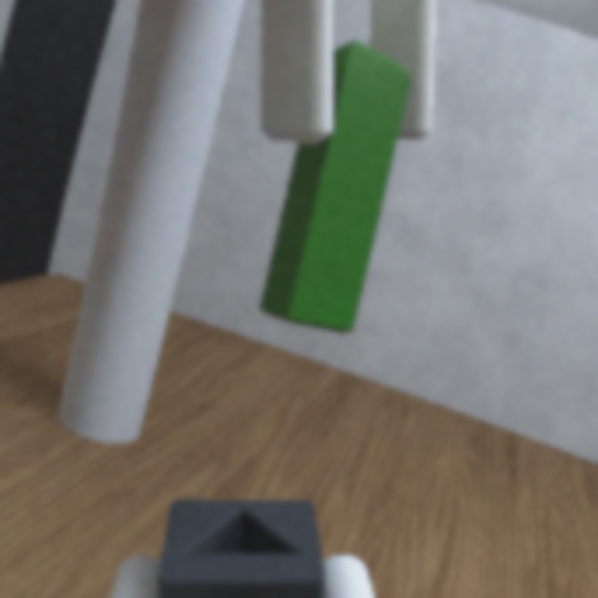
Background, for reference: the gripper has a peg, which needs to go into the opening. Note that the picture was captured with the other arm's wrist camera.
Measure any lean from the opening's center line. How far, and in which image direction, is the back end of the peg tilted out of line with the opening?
12° to the right
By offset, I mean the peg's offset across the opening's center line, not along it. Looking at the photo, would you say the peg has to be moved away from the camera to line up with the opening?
No
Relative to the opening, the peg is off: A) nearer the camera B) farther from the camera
B
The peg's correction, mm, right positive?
-9 mm
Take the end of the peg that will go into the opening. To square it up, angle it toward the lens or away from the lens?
Away from the lens
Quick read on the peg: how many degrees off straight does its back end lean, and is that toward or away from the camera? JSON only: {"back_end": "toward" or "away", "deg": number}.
{"back_end": "away", "deg": 12}
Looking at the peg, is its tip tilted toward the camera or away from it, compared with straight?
toward
